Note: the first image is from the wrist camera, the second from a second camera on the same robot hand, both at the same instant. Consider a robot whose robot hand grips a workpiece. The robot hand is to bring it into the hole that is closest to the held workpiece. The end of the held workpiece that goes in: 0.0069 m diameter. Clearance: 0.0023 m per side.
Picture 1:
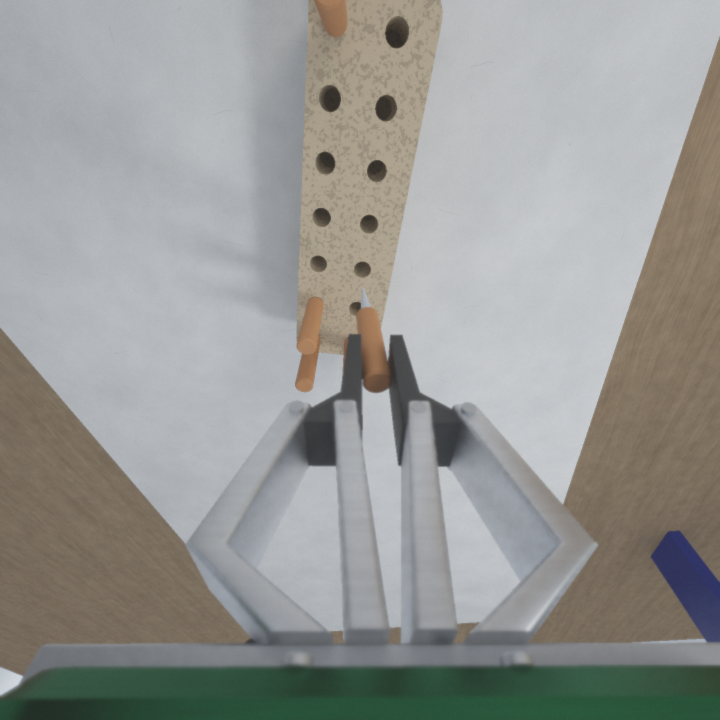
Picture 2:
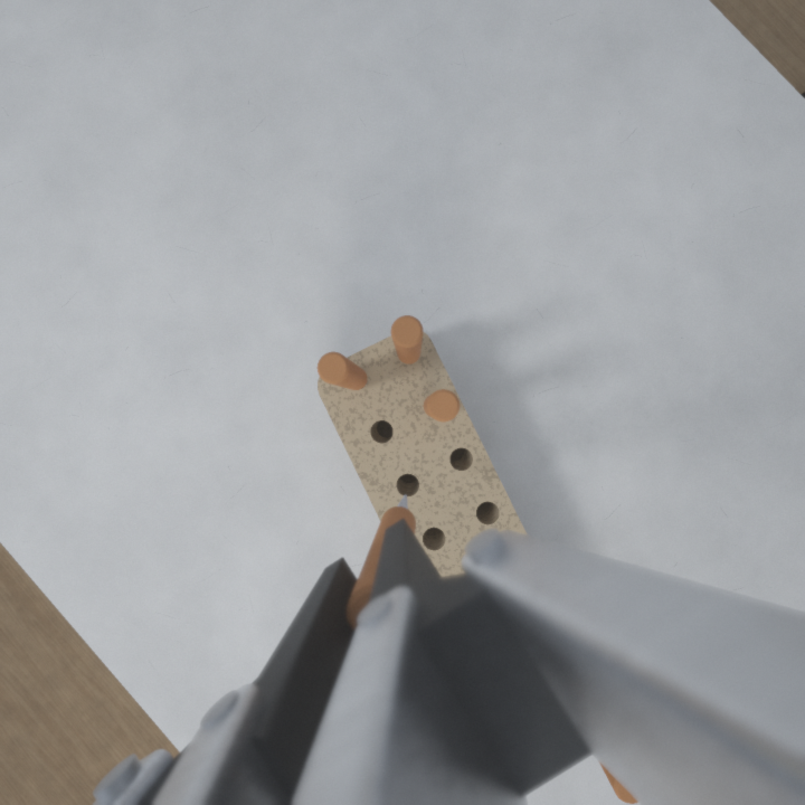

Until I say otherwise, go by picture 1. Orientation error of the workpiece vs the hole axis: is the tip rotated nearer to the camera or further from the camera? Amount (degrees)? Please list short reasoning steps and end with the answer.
Tip at (362, 288)
50 mm back along its center line: (369, 331)
If it were straight, that would be at (364, 331)
The difference has a component of 0.3 px further from the camera
At about 1.77 px/mm, that's 0.3 / 1.77 = 0.2 mm
Its back end leans asin(0.2 / 50) = 0° that way
So: 0 degrees
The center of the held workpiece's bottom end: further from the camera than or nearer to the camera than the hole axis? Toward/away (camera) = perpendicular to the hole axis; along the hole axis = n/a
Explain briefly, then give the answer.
Tip at (362, 288), hole at (362, 269)
Gap along the axis ≈ 28.6 mm
Pushed straight in, it lands at (362, 271)
Its miss has a component of 1.7 px further from the camera
Scale that way ≈ 1.44 px/mm
Offset = 1.7 / 1.44 = 1.2 mm
So: further
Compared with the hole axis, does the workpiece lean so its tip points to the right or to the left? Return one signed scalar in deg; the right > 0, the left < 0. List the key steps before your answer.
Tip at (362, 288)
50 mm back along its center line: (369, 331)
If it were straight, that would be at (364, 331)
The difference has a component of 5.2 px to the right
At about 2.05 px/mm, that's 5.2 / 2.05 = 2.5 mm
Its back end leans asin(2.5 / 50) = 3° that way, so its tip points to the left
So: -3
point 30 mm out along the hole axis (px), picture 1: (363, 288)
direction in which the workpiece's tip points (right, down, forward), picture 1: [-0.06, -0.58, 0.81]
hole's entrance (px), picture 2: (407, 485)
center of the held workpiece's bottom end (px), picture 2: (405, 496)
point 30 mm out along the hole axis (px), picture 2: (406, 499)
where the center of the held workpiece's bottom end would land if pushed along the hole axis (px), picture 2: (406, 483)
